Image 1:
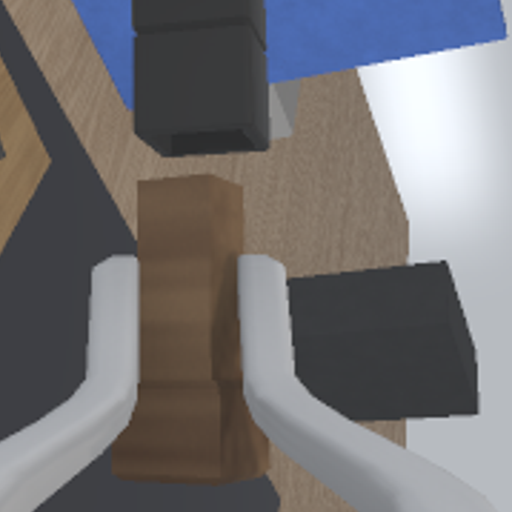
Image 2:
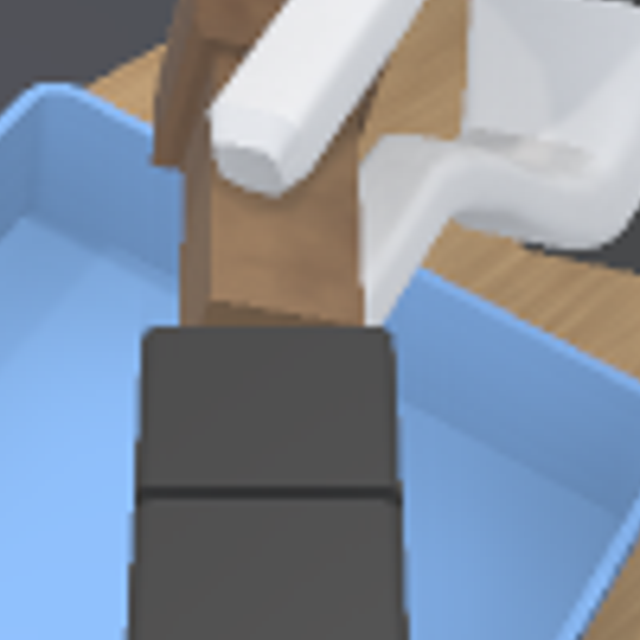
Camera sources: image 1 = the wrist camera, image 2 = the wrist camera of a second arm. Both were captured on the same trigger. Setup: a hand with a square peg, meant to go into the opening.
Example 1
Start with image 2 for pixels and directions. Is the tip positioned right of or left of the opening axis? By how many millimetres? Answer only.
0.0 mm
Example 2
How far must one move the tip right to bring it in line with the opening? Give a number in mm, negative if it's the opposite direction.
0.0
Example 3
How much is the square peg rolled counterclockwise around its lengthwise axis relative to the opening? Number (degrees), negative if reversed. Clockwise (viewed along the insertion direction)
14.0
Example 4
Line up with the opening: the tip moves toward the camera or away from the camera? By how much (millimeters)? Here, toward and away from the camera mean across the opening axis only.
toward, 2.0 mm
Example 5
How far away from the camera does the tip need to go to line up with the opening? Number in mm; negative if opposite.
-2.0
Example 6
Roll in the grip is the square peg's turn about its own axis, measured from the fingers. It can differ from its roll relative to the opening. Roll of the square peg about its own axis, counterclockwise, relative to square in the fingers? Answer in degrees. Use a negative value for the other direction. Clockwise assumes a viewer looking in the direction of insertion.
27.1
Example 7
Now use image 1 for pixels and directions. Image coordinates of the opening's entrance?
(204, 143)
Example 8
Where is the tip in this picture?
(191, 183)
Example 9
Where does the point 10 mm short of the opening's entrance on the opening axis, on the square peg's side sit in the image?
(205, 214)
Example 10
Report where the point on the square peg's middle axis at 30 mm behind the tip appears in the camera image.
(192, 408)
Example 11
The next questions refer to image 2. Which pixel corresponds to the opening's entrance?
(267, 407)
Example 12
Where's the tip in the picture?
(268, 366)
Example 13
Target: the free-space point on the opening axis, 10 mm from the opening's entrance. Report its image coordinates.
(267, 302)
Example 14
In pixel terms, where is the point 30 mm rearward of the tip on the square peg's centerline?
(268, 90)
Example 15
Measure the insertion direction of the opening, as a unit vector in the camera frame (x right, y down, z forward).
[0.00, 0.75, -0.66]
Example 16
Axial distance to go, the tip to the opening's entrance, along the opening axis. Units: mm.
5.6 mm
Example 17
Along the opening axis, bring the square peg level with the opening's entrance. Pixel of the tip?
(267, 427)
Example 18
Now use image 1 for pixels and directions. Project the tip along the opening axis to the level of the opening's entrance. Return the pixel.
(190, 143)
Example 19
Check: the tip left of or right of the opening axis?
left
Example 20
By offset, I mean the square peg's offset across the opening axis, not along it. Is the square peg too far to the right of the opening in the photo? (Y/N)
N
